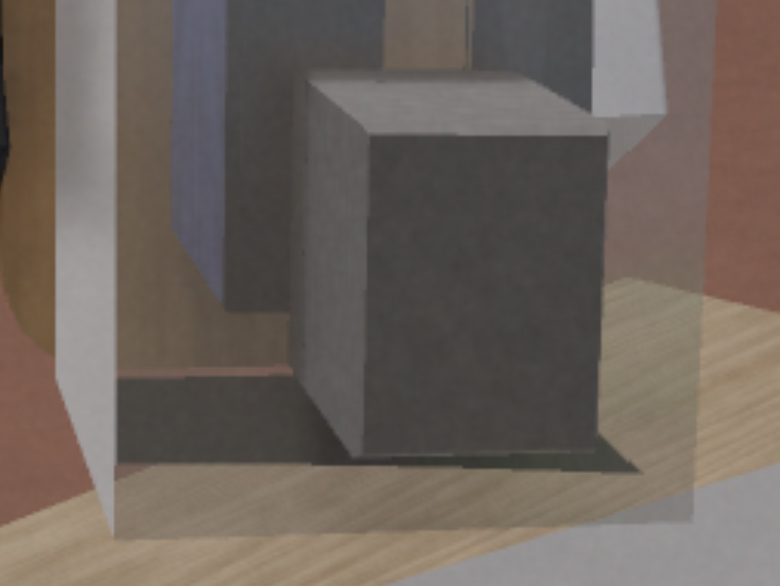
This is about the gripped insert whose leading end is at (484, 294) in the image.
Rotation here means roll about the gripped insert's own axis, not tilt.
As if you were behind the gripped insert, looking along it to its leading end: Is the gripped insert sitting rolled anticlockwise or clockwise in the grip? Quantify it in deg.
4° anticlockwise

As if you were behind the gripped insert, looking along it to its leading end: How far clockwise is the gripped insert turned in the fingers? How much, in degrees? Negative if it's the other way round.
-4
